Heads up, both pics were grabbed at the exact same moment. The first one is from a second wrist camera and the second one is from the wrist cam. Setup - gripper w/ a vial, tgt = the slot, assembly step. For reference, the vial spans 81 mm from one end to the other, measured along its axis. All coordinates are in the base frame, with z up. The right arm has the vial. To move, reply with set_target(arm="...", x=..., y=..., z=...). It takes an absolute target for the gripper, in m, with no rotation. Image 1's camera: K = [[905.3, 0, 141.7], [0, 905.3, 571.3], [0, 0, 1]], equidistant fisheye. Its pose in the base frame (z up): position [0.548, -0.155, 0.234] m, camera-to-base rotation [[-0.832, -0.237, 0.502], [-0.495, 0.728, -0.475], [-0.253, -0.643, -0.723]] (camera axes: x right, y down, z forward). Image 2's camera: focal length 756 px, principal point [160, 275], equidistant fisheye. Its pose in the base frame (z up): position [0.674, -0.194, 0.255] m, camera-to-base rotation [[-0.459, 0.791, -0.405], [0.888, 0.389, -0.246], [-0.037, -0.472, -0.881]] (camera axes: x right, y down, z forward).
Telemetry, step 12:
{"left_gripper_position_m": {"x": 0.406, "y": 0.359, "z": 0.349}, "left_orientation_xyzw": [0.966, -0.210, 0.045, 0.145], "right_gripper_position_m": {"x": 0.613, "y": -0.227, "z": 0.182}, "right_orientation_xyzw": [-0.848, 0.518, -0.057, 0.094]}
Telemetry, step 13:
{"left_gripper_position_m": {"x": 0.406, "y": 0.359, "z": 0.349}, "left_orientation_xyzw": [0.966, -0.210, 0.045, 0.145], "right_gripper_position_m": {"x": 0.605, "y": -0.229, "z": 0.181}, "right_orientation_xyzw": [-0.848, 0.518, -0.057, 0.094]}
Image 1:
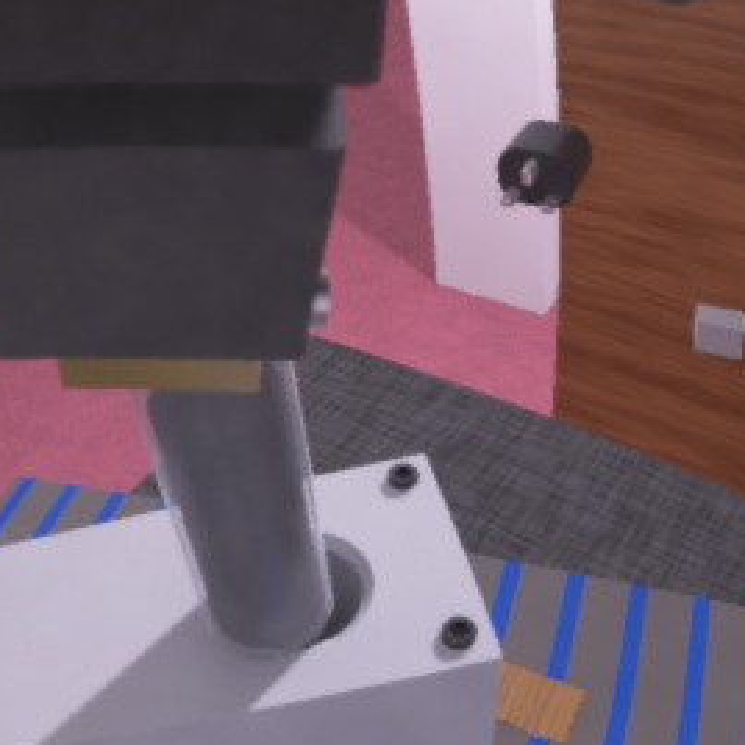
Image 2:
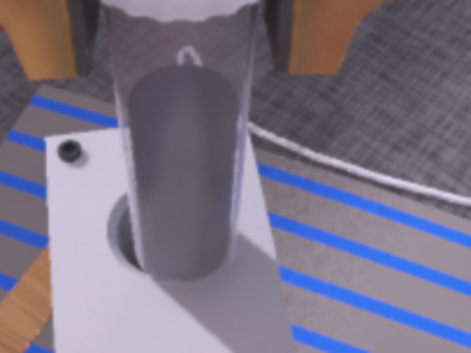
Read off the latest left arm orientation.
[0.966, -0.210, 0.045, 0.145]

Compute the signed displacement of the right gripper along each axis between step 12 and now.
{"x": -0.008, "y": -0.002, "z": -0.001}

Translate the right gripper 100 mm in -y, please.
set_target(arm="right", x=0.605, y=-0.329, z=0.181)

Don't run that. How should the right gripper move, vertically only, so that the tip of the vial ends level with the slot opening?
set_target(arm="right", x=0.605, y=-0.229, z=0.181)
